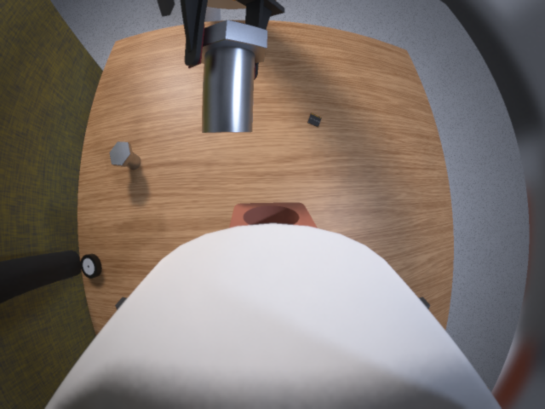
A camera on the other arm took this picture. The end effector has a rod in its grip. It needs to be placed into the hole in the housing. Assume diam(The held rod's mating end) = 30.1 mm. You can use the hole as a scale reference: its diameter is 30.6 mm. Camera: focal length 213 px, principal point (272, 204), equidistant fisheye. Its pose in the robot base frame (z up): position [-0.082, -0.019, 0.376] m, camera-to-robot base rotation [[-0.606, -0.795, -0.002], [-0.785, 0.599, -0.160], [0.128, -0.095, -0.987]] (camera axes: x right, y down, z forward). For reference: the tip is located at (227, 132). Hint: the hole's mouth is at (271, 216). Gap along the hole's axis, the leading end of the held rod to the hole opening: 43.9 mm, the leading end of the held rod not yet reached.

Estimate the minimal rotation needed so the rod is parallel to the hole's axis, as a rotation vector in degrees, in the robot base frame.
[-2, -2, 1]
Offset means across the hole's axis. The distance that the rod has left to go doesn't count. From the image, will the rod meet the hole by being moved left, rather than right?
No
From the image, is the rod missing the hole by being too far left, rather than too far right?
Yes
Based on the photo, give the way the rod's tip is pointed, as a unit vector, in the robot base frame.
[-0.74, 0.54, -0.41]
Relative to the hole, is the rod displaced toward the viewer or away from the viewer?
Away from the viewer
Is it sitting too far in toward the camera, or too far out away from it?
Too far out away from it
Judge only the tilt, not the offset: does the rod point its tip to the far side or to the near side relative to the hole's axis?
near side
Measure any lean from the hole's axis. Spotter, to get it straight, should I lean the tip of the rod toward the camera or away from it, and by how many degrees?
Away from the camera, 3°
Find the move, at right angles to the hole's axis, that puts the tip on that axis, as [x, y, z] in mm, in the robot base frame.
[-22.3, -12.9, 21.9]
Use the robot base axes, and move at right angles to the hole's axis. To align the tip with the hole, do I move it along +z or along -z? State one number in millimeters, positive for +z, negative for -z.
21.9
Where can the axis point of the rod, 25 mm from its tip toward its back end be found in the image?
(227, 91)
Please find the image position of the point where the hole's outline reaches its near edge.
(274, 229)
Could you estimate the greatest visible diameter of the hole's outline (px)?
56
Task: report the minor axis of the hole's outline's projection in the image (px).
24
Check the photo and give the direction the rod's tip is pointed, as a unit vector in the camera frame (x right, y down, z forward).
[-0.03, 0.95, 0.32]
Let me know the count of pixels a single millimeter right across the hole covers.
1.8
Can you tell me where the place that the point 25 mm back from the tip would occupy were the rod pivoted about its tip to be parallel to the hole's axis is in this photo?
(226, 91)
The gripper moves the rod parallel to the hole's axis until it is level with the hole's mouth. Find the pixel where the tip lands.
(230, 201)
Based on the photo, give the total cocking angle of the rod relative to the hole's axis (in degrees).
3
